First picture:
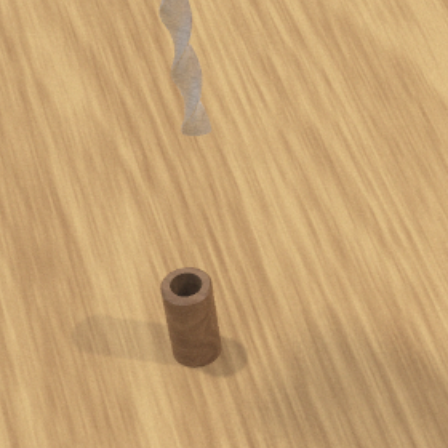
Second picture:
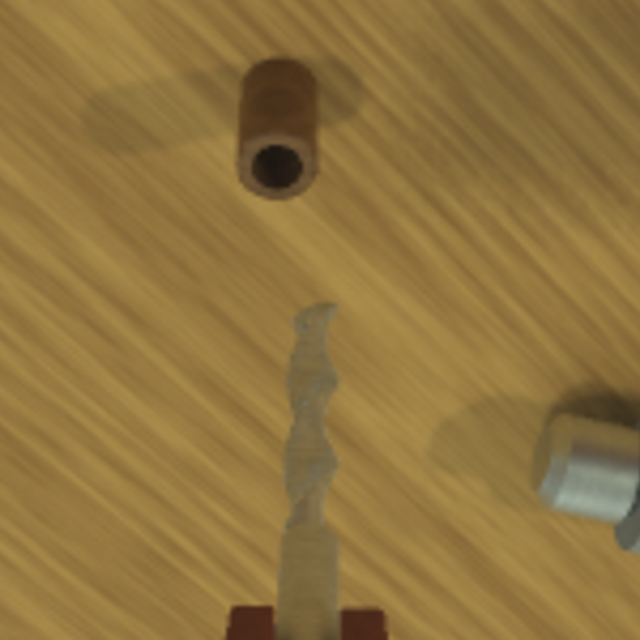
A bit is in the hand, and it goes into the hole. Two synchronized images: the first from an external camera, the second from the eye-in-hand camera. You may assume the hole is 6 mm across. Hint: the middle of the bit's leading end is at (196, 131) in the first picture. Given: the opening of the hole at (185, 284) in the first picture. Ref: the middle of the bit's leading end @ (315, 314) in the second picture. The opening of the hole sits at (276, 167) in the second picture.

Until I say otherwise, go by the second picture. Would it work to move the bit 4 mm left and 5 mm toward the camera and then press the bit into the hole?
No. That move goes the wrong way. Shift the bit 4 mm left and 5 mm away from the camera. Then slide it straight in.
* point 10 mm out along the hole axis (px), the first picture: (179, 248)
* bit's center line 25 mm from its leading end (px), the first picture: (176, 19)
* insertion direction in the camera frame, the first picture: [-0.04, 0.67, 0.75]
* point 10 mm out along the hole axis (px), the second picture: (275, 211)
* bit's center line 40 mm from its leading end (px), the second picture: (308, 583)
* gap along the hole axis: 37 mm
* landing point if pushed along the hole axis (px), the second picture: (315, 133)
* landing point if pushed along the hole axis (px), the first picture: (218, 274)
